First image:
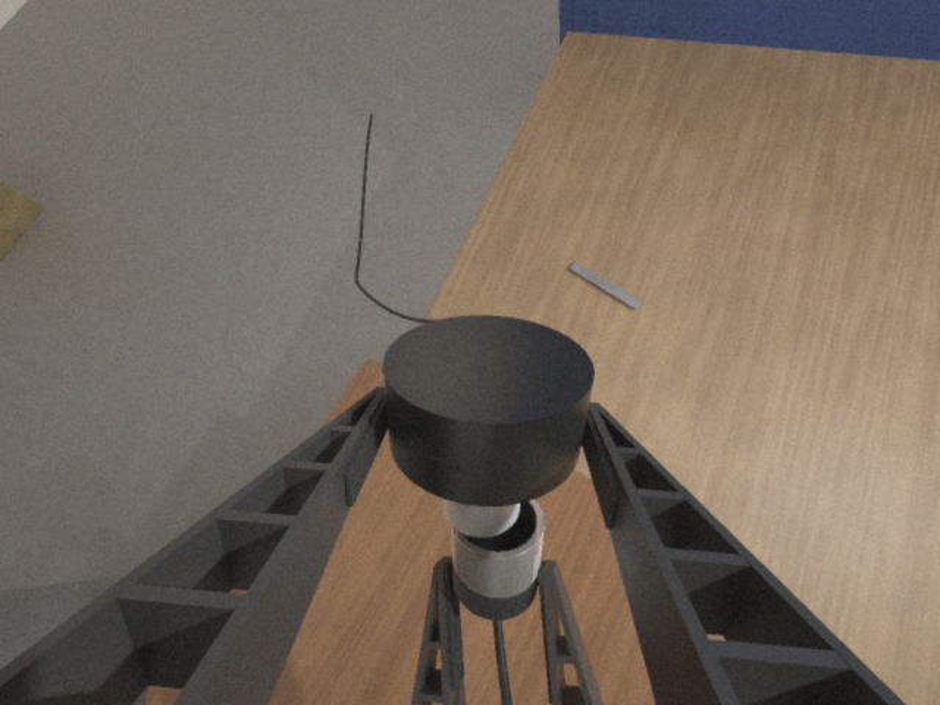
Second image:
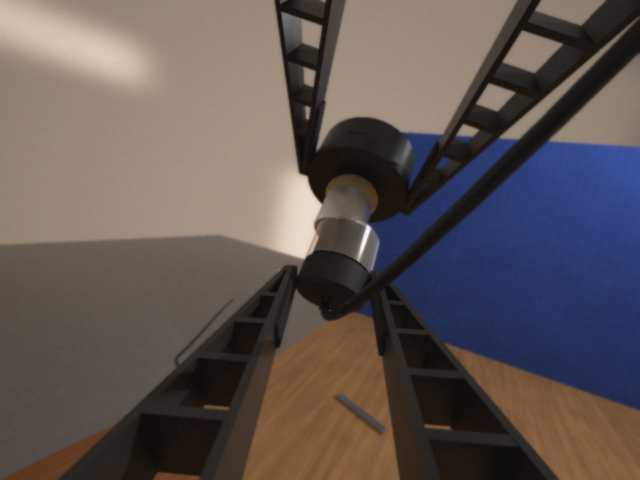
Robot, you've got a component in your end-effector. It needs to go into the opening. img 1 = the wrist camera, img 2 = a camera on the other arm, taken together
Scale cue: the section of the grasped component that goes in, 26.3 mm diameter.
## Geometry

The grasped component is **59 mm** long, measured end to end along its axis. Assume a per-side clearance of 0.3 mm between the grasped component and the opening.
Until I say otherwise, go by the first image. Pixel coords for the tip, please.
x=480, y=506
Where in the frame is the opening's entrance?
x=497, y=516
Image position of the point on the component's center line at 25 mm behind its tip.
x=483, y=451
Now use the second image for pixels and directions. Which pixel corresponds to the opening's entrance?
x=347, y=236
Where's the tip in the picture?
x=336, y=233
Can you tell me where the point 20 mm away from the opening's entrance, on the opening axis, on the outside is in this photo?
x=357, y=206
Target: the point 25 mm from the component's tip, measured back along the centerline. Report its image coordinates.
x=350, y=199
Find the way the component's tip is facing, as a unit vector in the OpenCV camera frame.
[-0.34, 0.78, -0.52]
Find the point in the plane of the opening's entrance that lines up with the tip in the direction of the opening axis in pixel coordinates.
x=336, y=235
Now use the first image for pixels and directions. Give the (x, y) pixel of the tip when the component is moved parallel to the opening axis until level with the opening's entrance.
x=480, y=509
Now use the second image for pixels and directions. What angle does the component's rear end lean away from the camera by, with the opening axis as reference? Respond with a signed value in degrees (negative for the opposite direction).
0
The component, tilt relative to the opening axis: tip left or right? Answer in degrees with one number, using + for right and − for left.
-2
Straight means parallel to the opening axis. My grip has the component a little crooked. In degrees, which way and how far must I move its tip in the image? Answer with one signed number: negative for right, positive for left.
-2°
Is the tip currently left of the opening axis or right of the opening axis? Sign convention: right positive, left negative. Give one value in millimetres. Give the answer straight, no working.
-5.8
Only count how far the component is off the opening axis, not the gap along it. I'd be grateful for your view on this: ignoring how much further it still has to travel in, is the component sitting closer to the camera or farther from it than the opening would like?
farther
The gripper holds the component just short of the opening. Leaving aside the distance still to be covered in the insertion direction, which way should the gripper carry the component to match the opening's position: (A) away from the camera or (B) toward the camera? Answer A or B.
B
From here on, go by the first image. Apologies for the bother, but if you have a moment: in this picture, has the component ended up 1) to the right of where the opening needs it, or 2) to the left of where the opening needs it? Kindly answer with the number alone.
2
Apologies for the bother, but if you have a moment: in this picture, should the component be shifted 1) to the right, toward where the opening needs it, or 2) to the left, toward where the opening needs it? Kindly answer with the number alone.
1
